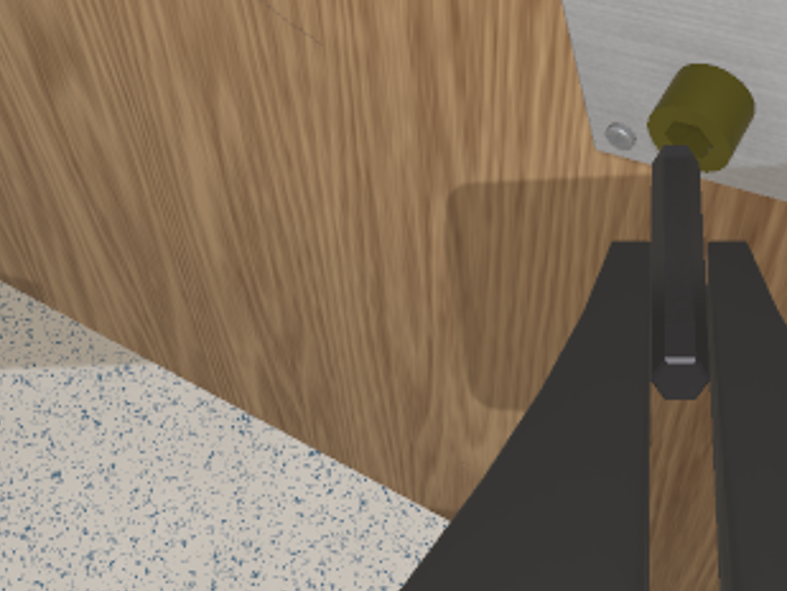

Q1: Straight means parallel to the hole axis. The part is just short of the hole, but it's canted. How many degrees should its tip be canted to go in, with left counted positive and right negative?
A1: -15.6°
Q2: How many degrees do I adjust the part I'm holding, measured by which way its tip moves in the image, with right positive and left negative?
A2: 15.6°
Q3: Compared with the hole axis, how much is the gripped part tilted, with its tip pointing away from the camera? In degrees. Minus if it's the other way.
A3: +28.0
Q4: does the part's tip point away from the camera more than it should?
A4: yes
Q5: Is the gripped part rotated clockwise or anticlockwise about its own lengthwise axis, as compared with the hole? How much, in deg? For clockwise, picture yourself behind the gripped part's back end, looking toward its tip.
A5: Clockwise, 3.1°
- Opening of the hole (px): (688, 139)
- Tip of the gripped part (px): (675, 162)
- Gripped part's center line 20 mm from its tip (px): (677, 263)
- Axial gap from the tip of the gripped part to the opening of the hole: 4 mm
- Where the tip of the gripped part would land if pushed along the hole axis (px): (690, 136)
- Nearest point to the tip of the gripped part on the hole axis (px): (673, 165)
